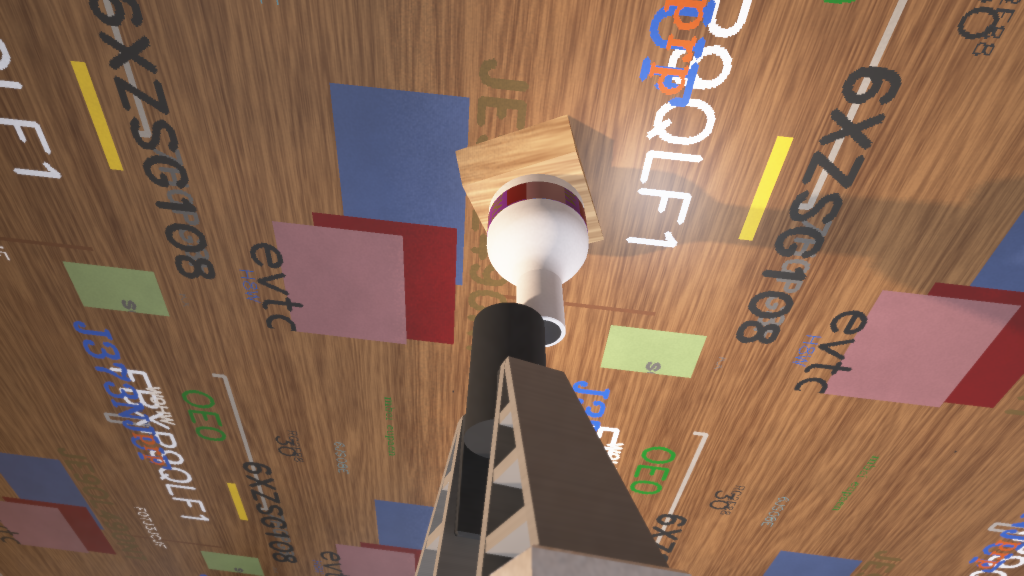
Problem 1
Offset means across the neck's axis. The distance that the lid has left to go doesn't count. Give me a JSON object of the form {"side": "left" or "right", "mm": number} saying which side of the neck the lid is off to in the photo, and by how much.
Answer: {"side": "left", "mm": 8.0}
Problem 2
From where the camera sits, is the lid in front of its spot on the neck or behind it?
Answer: in front
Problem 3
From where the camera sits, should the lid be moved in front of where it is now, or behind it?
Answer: behind
